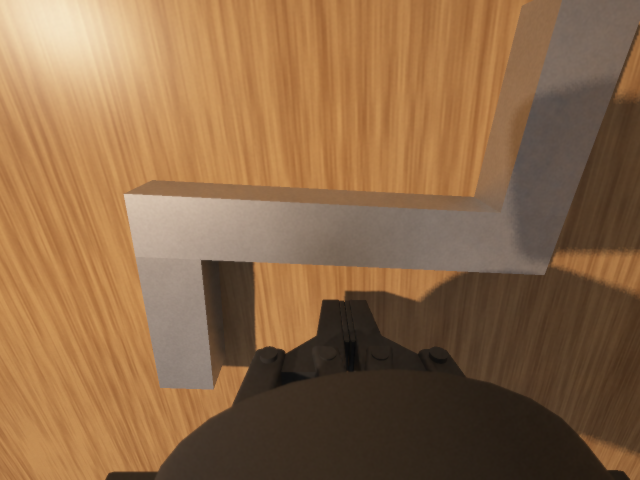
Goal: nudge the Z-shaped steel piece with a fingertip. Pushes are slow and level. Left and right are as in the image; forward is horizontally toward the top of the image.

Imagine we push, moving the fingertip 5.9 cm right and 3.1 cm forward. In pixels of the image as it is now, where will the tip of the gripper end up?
(534, 232)

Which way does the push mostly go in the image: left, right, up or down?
right

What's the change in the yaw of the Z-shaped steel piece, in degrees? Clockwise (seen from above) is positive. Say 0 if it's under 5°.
-11

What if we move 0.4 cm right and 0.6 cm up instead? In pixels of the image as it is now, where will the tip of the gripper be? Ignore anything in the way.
(356, 327)
